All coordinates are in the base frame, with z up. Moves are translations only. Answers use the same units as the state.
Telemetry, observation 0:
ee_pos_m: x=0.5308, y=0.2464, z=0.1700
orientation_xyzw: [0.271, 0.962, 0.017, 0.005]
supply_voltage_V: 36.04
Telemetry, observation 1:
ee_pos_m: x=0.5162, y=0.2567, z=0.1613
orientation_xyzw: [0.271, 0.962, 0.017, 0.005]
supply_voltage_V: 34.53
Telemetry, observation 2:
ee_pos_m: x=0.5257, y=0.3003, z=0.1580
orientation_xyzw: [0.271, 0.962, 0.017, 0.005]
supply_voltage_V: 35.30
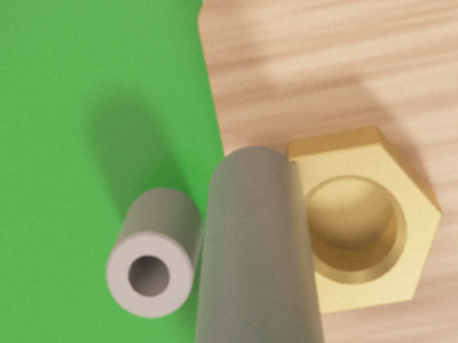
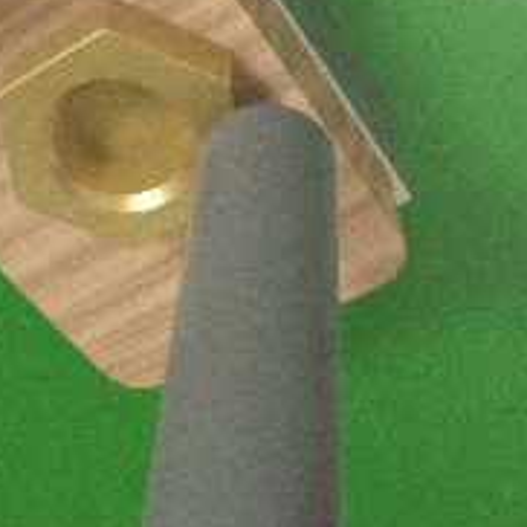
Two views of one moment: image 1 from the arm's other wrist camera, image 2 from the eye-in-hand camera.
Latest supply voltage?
35.30 V

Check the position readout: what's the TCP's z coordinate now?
0.1580 m

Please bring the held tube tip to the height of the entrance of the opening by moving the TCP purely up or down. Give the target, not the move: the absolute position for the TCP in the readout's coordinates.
x=0.5257, y=0.3003, z=0.1555
